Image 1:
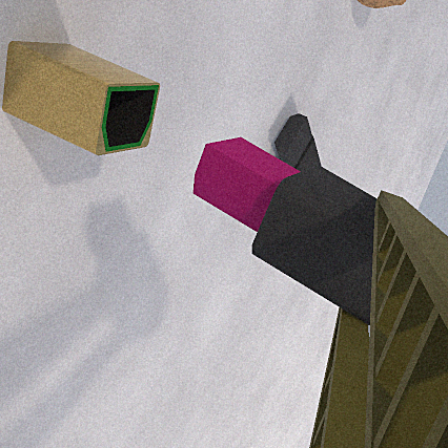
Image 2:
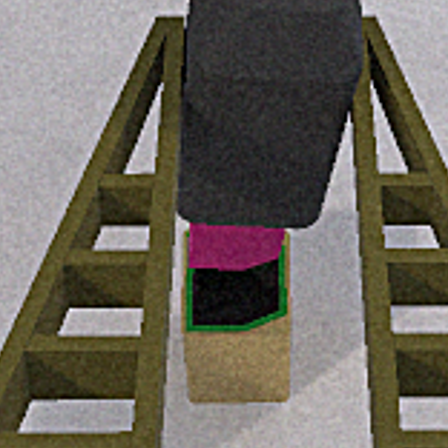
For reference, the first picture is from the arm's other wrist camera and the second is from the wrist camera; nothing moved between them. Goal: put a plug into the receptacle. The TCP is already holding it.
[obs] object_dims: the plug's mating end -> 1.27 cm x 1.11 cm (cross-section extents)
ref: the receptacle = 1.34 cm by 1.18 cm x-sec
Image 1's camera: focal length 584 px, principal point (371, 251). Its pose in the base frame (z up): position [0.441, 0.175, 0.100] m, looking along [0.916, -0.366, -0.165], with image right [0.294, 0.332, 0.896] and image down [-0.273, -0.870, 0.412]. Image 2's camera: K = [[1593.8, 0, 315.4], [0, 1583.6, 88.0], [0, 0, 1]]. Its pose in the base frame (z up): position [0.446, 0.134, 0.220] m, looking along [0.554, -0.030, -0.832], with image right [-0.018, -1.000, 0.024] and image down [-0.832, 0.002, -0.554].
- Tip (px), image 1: (214, 164)
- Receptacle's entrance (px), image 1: (129, 117)
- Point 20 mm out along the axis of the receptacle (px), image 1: (211, 154)
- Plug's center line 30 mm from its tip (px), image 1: (344, 242)
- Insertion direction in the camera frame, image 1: [-0.90, -0.41, 0.17]
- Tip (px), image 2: (233, 225)
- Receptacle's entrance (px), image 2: (236, 280)
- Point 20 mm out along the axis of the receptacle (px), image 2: (233, 209)
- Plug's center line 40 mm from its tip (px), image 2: (270, 38)
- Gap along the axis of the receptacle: 23 mm
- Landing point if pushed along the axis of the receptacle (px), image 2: (237, 307)
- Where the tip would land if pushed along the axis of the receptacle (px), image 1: (115, 120)
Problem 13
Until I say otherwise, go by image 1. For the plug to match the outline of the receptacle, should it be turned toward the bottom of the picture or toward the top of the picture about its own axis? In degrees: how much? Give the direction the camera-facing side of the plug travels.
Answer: Down, 1 degree
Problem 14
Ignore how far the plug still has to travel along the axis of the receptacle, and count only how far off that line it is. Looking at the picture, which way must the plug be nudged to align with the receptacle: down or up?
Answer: Up
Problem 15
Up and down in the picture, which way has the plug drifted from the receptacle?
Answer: Down
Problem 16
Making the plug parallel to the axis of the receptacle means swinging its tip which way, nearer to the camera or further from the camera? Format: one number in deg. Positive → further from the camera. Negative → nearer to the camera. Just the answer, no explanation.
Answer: +3
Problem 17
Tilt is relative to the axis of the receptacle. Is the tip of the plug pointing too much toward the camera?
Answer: Yes
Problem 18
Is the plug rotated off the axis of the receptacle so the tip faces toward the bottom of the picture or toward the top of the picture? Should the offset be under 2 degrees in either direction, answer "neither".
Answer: Up
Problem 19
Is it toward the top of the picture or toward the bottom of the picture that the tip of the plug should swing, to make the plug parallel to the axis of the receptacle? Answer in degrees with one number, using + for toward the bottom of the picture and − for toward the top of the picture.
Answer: +6
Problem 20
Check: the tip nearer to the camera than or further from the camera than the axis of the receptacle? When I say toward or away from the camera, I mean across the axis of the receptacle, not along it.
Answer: Nearer
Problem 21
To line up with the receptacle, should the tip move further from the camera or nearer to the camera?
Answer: Further
